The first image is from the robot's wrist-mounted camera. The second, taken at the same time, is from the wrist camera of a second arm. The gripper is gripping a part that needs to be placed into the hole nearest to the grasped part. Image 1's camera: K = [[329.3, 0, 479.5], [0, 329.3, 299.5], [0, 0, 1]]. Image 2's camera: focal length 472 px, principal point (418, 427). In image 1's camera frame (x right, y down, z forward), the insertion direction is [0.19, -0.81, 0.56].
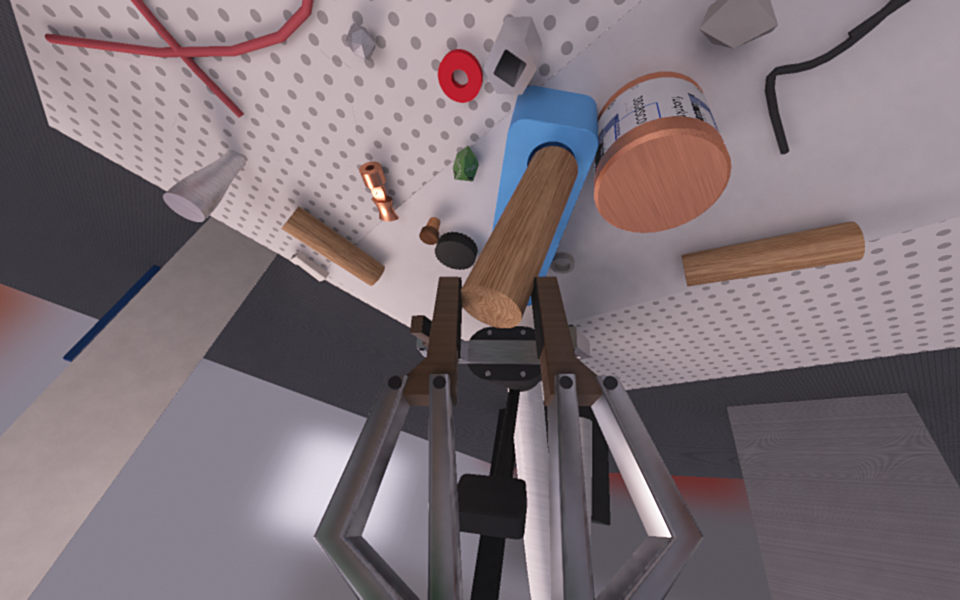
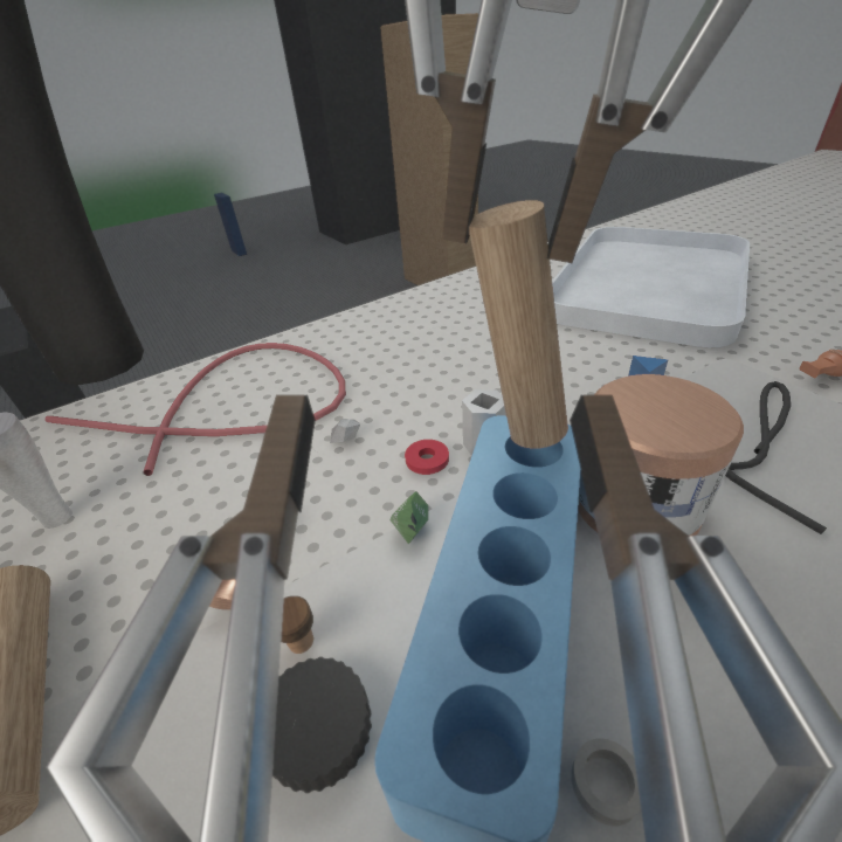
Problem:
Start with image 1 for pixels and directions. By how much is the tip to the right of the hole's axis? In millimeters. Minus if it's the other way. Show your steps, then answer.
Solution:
Tip at (553, 169), hole at (550, 164)
Gap along the axis ≈ 9.7 mm
Pushed straight in, it lands at (554, 160)
Its miss has a component of 3.0 px to the right
Scale that way ≈ 1.67 px/mm
Offset = 3.0 / 1.67 = 1.8 mm
So: +1.8

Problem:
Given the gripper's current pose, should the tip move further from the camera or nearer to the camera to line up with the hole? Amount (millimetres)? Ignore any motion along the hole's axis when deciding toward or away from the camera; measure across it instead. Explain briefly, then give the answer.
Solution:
Image 1: tip at (553, 169), hole at (550, 164)
Image 2: tip at (538, 429), hole at (533, 447)
Let g be the gap along the axis, d the offset away from image 1's camera, and s the offset to the right in image 1
s ≈ 1.8 mm
In image 1 it looks 2.9 mm out along the axis: 0.54 g + 0.84 d - 0.01 s = 2.9
In image 2 it looks 9.2 mm out along the axis: 0.76 g - 0.65 d + 0.08 s = 9.2
Solving: g = 9.6 mm, d = -2.7 mm
So: 2.7 mm further

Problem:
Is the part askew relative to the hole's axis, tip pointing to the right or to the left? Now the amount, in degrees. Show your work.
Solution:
Tip at (553, 169)
50 mm back along its center line: (528, 224)
If it were straight, that would be at (547, 228)
The difference has a component of 19.6 px to the left
At about 1.99 px/mm, that's 19.6 / 1.99 = 9.8 mm
Its back end leans asin(9.8 / 50) = 11° that way, so its tip points to the right
So: 11 degrees right

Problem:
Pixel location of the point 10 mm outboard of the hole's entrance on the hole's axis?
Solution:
(549, 174)

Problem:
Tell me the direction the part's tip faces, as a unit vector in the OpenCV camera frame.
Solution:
[0.38, -0.76, 0.52]

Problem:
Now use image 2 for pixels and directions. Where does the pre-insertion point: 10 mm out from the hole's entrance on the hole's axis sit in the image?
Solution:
(535, 432)

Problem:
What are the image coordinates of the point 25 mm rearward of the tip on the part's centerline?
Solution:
(532, 388)

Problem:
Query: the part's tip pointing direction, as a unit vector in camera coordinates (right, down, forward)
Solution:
[0.27, 0.78, 0.57]

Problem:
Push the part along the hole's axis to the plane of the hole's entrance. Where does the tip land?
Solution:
(536, 444)

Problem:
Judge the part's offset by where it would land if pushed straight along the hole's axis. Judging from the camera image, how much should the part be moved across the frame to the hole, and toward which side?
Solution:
1.5 mm toward the left

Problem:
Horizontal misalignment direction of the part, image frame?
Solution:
right

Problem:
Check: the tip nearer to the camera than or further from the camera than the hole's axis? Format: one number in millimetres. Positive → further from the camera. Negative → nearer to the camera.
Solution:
+2.9

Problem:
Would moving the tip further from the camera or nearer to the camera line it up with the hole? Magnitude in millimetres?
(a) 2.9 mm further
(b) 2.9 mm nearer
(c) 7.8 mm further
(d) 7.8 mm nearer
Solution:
b
